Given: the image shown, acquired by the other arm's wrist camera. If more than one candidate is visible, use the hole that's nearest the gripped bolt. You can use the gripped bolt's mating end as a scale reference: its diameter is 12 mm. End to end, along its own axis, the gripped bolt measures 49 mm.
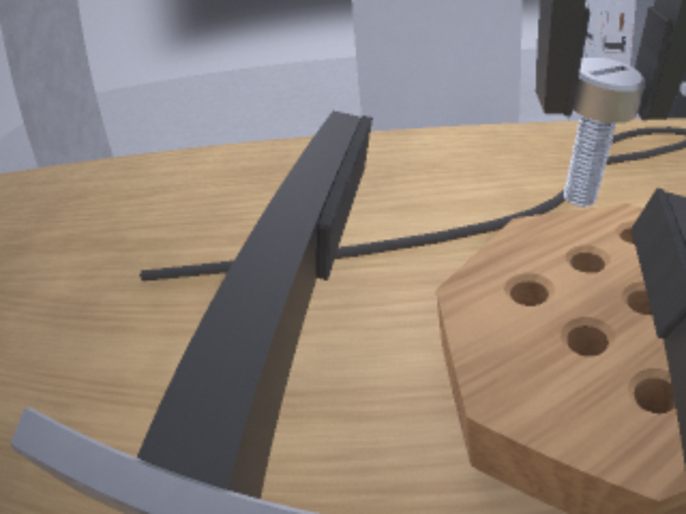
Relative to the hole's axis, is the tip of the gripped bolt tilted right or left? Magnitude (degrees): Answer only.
left, 6.3 deg
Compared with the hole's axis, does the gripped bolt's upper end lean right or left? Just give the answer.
right
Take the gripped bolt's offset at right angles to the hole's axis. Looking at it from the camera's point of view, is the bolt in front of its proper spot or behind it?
behind
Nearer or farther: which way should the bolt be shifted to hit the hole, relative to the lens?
Nearer
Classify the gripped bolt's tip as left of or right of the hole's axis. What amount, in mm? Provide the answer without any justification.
left, 5.7 mm
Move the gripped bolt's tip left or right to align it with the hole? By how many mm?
right, 5.7 mm
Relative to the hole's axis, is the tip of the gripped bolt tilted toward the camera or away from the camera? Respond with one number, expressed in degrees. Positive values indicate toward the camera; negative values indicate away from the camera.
-7.2
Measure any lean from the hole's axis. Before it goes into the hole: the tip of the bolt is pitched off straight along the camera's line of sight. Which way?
Away from the lens
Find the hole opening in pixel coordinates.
(588, 258)
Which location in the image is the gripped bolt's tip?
(580, 197)
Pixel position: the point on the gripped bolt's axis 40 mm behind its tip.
(603, 95)
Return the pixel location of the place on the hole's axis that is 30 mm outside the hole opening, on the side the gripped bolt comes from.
(597, 186)
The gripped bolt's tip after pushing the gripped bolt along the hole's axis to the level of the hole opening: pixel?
(574, 248)
